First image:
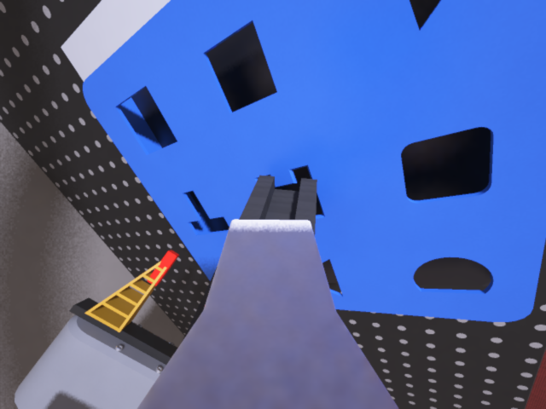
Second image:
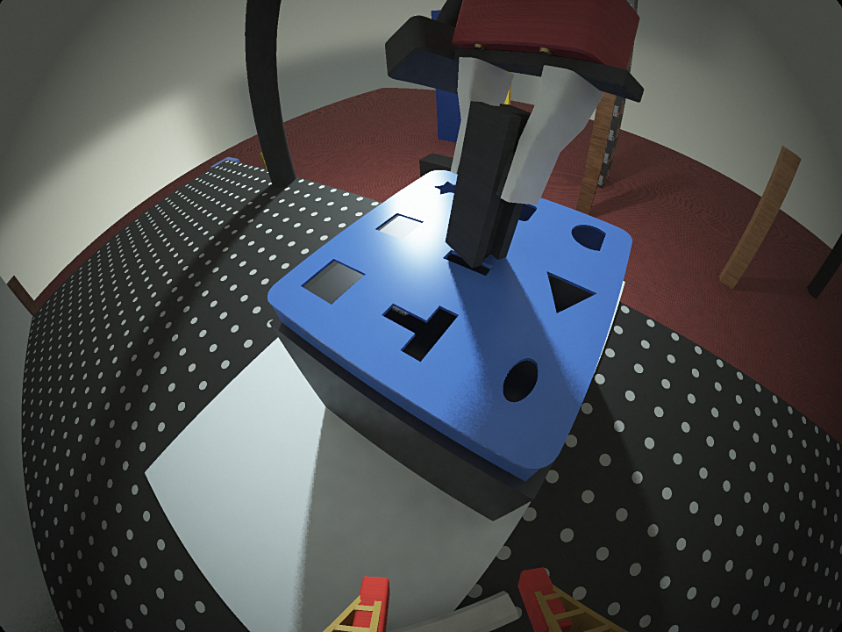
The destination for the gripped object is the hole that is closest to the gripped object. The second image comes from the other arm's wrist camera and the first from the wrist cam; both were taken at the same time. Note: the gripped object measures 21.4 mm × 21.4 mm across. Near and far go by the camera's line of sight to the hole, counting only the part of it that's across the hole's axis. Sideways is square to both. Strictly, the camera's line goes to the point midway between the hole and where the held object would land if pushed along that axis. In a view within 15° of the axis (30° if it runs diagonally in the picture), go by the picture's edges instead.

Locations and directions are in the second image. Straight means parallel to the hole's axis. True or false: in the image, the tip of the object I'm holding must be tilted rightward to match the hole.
True
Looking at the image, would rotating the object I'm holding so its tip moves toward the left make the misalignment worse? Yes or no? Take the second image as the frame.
Yes
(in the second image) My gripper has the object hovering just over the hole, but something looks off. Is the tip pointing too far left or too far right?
Too far left.
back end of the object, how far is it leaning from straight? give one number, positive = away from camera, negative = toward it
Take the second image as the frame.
+4°
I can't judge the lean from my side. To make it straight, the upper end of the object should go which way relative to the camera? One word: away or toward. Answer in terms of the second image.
toward
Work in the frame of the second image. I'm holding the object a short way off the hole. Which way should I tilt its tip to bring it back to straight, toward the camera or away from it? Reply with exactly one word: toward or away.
away
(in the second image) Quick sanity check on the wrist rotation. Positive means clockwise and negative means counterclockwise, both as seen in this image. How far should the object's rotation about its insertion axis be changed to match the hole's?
-23°
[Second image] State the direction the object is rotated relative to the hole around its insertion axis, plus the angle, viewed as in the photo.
clockwise, 23°
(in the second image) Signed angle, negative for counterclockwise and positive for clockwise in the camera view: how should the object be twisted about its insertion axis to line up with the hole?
-23°
